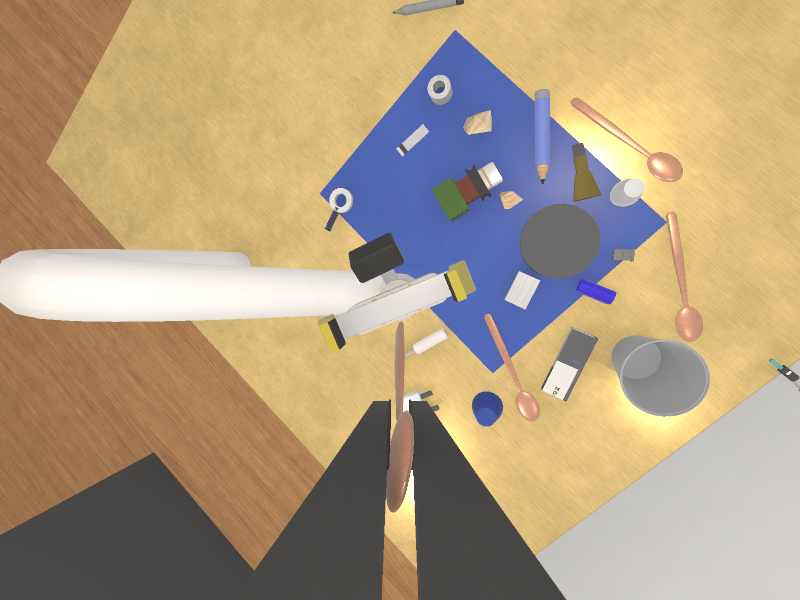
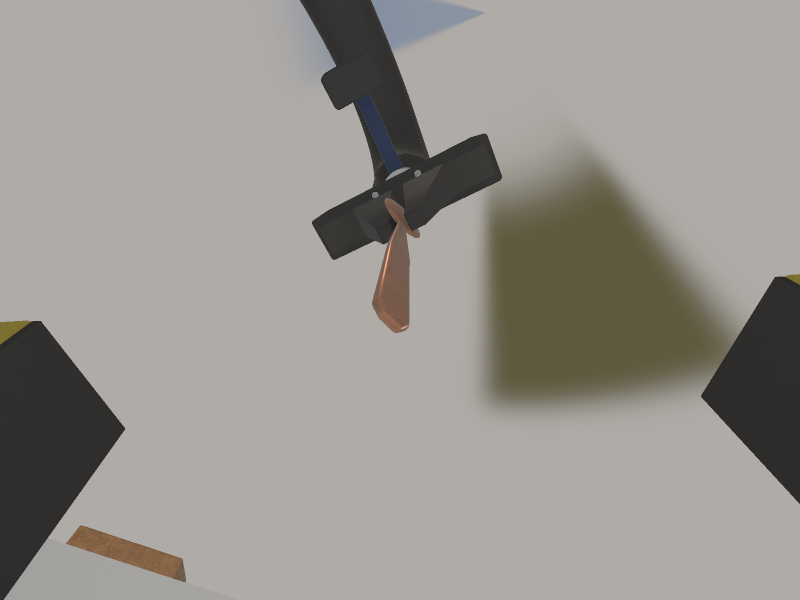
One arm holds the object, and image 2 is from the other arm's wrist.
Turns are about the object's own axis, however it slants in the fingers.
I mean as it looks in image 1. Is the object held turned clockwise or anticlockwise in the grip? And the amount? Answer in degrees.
17° clockwise

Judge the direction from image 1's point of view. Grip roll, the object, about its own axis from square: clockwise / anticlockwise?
Clockwise

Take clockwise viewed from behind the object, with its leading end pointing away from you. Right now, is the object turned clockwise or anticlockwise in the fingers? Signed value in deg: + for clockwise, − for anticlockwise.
17

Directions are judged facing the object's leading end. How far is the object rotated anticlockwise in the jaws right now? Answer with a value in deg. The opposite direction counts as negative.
17
